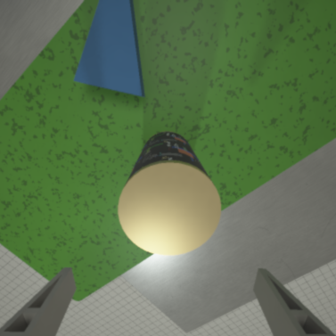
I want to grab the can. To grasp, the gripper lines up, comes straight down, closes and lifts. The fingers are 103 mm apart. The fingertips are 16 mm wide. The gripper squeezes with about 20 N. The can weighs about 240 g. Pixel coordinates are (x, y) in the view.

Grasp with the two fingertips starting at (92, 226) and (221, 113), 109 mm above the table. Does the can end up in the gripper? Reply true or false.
true
